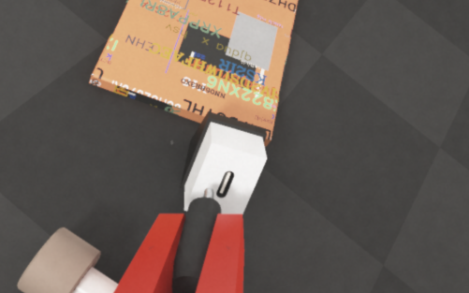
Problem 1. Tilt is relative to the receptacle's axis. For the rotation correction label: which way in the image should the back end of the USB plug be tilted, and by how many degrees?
Right, 10°
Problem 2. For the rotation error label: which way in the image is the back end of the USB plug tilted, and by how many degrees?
Left, 10°
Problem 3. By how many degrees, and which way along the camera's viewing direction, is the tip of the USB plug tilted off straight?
4° toward the camera
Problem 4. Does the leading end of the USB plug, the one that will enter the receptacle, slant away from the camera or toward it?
toward
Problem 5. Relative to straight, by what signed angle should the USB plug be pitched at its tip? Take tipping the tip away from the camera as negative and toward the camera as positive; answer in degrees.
-4°
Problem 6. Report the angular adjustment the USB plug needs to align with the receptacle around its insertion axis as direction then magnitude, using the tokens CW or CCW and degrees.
CW 23
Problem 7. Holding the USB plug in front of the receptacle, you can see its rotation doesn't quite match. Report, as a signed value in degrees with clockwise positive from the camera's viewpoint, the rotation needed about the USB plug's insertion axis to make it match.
+23 degrees
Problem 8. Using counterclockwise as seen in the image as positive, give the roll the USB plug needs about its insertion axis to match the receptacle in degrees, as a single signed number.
-23
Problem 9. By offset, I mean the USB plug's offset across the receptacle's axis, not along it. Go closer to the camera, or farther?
Closer.
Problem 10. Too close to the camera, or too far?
Too far.
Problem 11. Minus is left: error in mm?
-4.5 mm
